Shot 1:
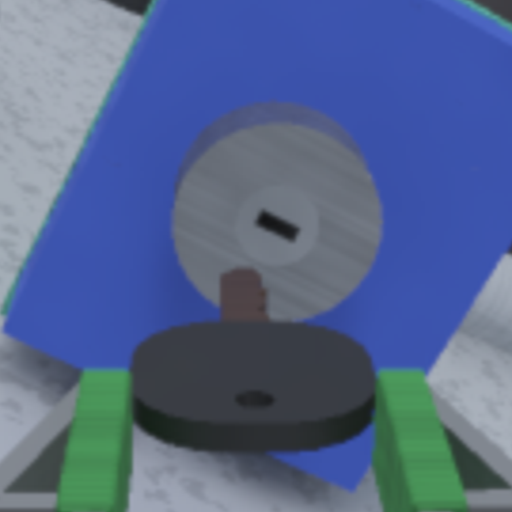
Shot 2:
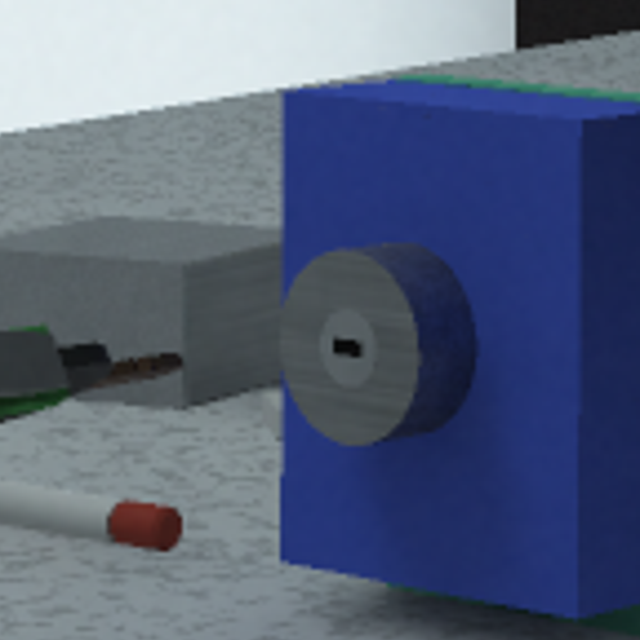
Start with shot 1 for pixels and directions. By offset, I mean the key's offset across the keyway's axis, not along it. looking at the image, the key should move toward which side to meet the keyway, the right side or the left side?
the right side
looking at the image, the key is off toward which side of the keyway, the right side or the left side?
the left side
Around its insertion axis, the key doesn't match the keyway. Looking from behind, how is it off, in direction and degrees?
Counter-clockwise by 27°
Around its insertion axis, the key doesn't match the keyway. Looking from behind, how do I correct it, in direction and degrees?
Clockwise by 27°
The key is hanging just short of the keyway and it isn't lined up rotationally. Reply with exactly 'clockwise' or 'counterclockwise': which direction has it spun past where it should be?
counterclockwise
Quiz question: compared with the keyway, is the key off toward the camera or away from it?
Toward it
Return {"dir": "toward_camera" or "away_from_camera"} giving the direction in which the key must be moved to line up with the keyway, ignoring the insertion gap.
{"dir": "away_from_camera"}
